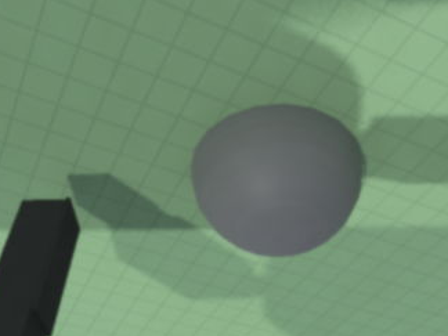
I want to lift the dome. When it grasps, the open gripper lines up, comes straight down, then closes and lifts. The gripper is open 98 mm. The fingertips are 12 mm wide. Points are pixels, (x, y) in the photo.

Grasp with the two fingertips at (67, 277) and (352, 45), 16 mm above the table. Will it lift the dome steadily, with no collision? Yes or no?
No
